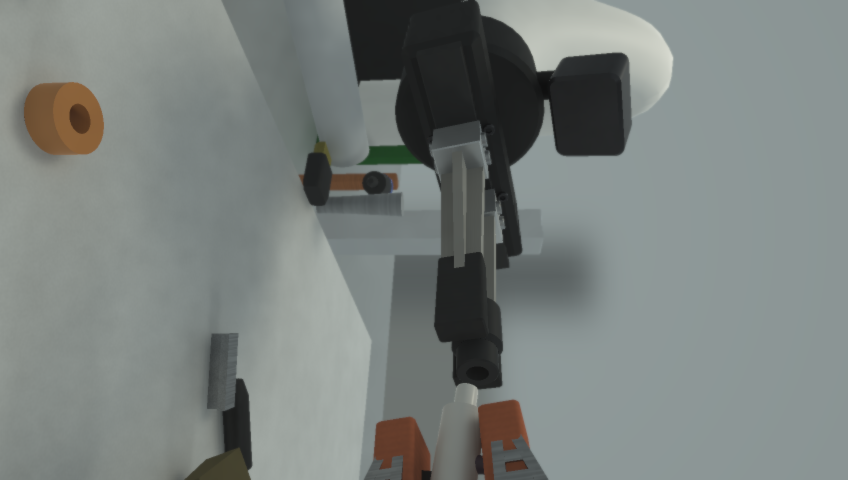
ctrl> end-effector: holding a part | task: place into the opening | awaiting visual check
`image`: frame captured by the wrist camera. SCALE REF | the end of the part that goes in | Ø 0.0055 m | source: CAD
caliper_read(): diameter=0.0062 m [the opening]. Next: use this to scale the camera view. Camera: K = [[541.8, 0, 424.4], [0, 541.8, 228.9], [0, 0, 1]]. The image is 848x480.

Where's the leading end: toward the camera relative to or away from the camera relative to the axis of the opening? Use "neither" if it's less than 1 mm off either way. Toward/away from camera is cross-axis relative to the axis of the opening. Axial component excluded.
toward
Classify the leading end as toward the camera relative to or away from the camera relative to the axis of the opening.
toward
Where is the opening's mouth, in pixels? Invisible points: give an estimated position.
(477, 373)
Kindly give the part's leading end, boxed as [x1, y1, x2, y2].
[456, 382, 478, 394]
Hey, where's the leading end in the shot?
(467, 388)
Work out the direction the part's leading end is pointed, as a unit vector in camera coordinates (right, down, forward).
[0.19, -0.69, 0.70]
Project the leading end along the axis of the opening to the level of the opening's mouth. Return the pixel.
(467, 351)
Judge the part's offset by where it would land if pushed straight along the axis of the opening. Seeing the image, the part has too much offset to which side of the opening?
The left
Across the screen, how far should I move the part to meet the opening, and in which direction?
2.7 mm to the right
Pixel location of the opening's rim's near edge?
(477, 366)
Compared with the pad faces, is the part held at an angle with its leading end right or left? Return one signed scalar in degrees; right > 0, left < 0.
+13
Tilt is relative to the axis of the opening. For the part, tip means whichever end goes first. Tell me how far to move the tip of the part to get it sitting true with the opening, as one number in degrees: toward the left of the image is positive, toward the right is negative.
8°
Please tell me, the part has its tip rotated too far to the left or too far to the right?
Too far to the right.
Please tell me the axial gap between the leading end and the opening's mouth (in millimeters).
11.8 mm
